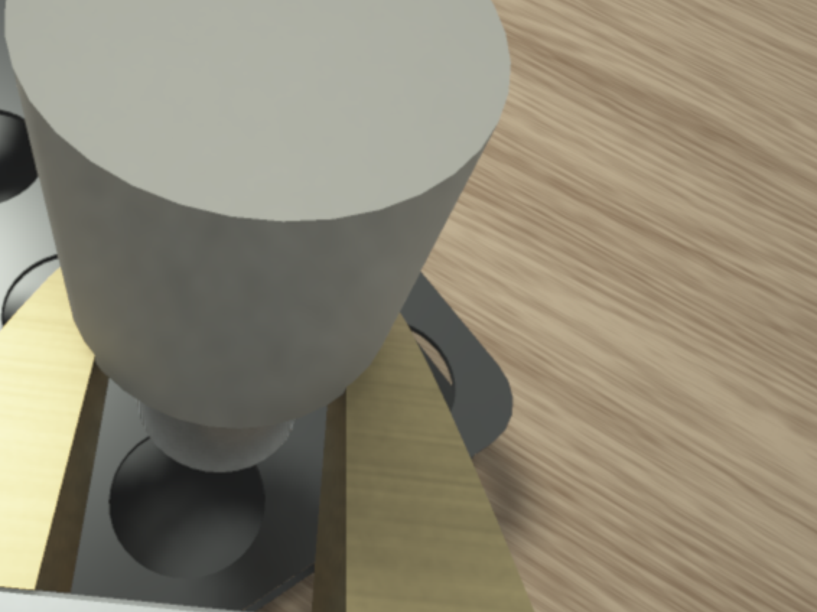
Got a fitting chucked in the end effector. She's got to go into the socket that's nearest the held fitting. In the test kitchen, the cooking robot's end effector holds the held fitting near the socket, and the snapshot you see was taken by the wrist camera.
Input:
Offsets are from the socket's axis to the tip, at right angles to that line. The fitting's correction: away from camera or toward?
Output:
Toward the camera.

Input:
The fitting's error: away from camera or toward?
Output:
Away from the camera.

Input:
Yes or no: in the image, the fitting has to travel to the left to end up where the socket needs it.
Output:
Yes

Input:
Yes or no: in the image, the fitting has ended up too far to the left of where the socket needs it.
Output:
No

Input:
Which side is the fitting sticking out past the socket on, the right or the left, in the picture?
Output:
right
